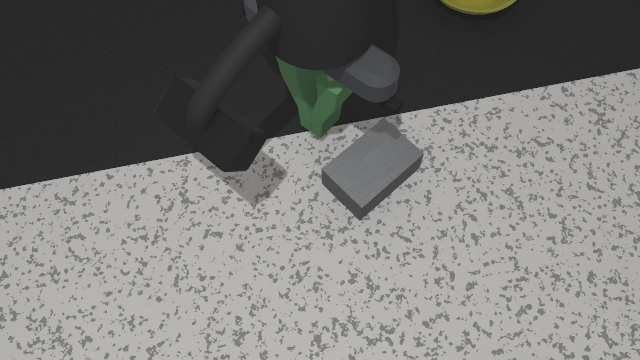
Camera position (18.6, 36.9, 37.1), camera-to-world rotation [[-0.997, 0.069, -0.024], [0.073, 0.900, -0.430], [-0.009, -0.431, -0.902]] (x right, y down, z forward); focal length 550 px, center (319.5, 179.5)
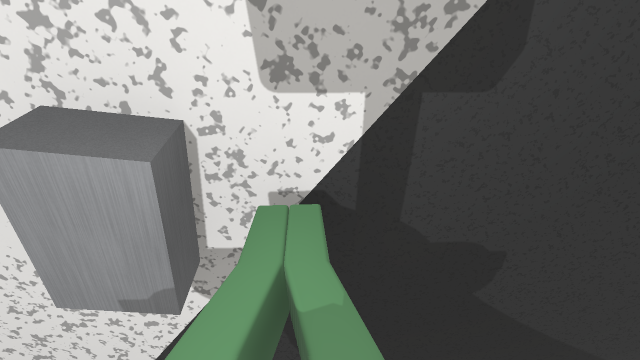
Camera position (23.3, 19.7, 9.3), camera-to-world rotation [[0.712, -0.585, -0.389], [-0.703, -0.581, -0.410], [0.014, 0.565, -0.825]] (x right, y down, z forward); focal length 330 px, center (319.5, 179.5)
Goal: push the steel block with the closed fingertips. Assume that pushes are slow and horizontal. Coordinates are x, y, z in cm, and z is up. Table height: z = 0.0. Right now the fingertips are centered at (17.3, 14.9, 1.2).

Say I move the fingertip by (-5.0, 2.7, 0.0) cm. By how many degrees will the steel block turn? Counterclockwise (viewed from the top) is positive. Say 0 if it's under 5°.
-37

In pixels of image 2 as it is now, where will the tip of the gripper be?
(141, 266)

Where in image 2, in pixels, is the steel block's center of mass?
(116, 219)

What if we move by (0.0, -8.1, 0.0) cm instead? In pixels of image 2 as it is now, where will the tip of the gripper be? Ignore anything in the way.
(429, 328)

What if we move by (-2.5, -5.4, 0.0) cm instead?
(345, 328)
